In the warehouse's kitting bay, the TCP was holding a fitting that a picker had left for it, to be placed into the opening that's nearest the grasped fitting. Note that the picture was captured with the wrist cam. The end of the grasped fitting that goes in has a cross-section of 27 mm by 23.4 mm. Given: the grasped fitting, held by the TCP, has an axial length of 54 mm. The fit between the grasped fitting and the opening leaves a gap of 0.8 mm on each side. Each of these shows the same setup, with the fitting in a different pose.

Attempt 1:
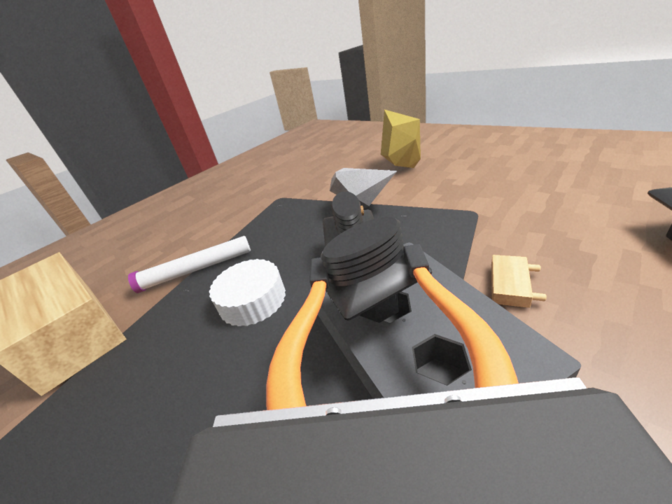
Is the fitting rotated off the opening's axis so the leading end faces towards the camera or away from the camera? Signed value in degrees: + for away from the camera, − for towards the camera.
+3

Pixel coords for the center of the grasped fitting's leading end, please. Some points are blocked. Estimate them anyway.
[378, 306]

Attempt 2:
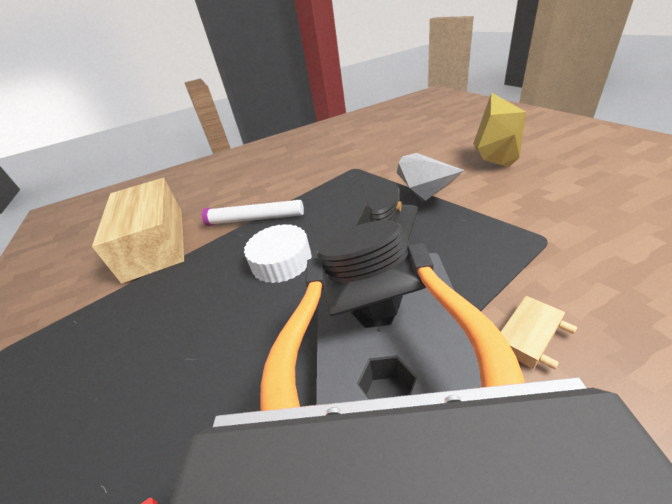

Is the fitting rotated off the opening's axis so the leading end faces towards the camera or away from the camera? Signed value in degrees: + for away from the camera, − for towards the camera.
+2

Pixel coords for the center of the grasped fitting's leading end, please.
[381, 304]

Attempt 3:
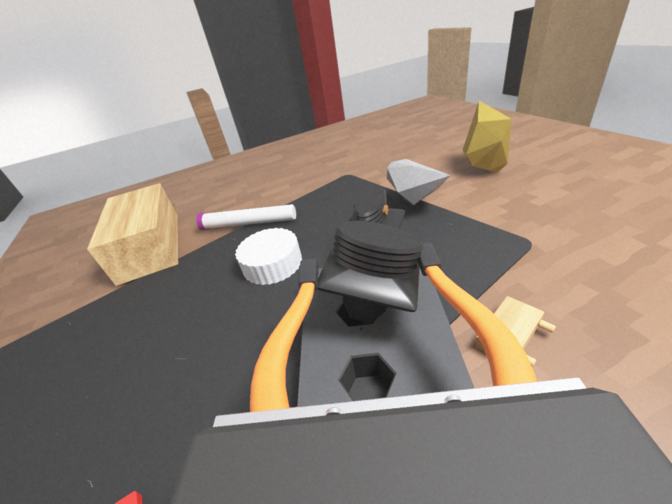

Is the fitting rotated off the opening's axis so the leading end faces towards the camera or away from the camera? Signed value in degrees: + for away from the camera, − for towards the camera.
+1

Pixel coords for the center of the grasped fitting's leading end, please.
[363, 307]

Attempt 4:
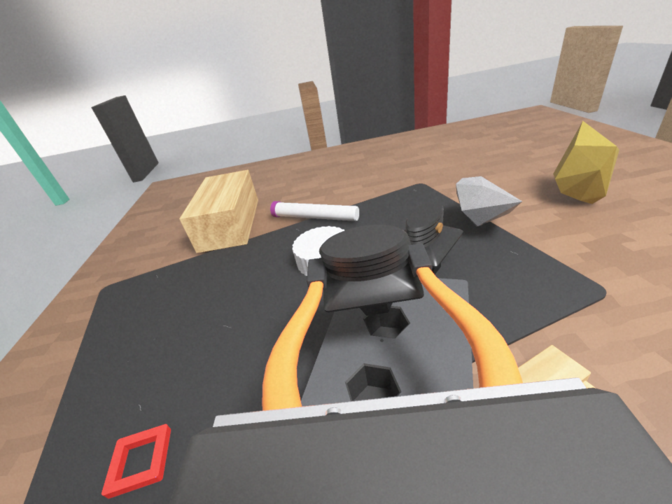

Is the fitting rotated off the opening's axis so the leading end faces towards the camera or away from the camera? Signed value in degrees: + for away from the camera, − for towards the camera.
+13

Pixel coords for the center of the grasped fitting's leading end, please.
[375, 298]

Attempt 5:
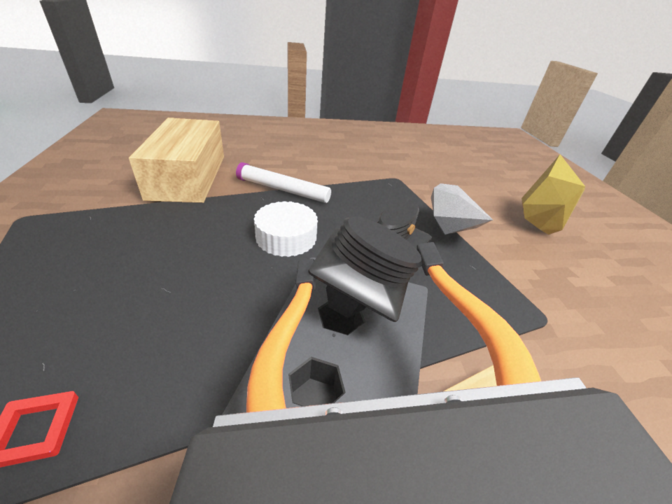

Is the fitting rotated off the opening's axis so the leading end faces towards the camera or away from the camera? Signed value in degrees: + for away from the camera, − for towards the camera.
+3

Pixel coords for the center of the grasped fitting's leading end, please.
[344, 299]

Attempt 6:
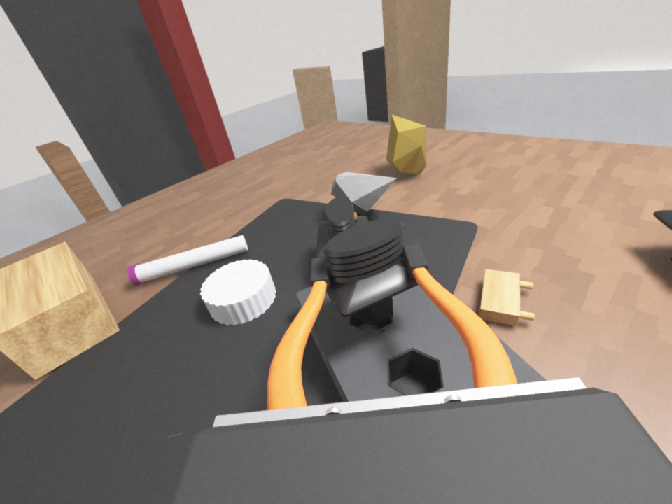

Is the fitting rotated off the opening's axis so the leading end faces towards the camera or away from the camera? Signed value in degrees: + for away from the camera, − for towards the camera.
0

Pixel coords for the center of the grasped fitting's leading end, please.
[373, 309]

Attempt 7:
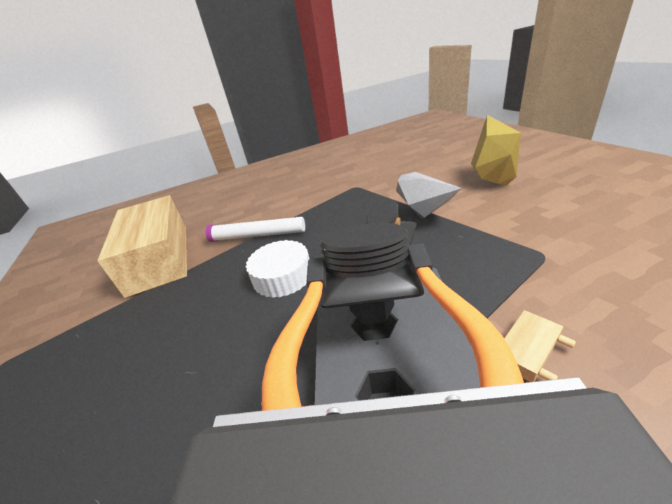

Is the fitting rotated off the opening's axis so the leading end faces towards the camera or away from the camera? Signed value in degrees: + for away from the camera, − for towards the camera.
0

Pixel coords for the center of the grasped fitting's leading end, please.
[372, 309]

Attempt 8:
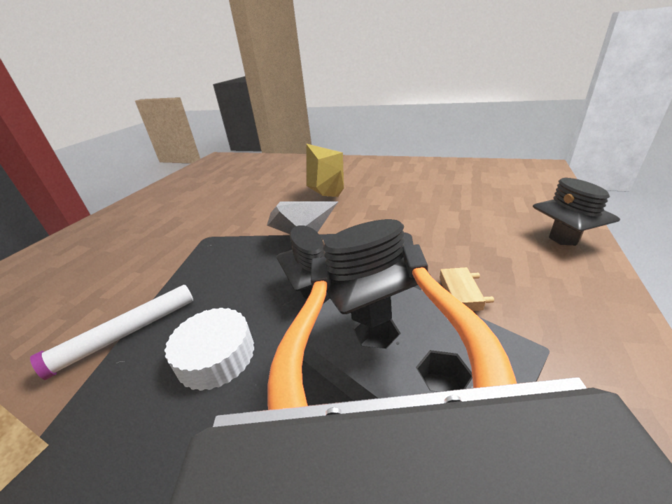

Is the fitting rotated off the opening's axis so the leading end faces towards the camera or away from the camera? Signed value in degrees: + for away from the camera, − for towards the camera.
-2

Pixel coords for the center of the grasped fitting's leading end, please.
[372, 312]
